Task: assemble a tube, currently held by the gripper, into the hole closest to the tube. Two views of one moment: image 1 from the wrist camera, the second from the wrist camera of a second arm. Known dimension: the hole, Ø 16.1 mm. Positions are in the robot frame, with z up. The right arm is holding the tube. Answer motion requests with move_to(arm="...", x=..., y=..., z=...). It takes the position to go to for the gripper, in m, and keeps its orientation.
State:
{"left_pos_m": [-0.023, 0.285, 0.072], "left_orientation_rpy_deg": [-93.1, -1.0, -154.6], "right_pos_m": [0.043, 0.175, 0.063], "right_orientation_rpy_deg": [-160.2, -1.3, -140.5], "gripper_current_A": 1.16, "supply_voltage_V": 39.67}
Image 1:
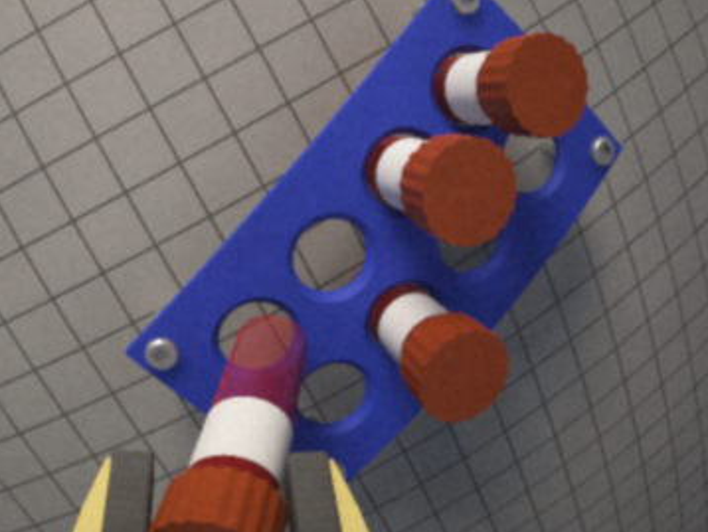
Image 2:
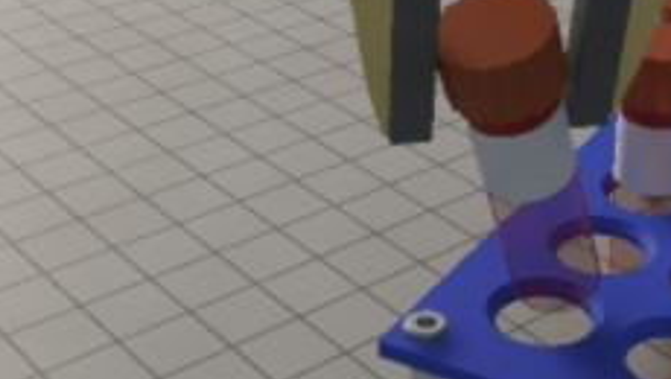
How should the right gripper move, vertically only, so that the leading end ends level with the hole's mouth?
move_to(arm="right", x=0.043, y=0.175, z=0.059)
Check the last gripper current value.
1.16 A
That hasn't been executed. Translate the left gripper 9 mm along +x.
move_to(arm="left", x=-0.014, y=0.285, z=0.072)
